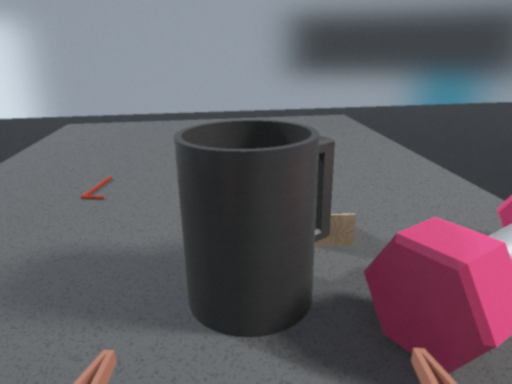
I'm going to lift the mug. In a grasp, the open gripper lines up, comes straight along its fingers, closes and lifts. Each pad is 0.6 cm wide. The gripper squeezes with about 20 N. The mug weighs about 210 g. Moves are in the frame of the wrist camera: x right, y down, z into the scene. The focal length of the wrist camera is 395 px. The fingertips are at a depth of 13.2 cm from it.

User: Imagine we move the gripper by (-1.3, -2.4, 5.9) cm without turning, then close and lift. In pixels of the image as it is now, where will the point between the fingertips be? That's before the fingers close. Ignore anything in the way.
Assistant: (233, 254)

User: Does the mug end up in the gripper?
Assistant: No.
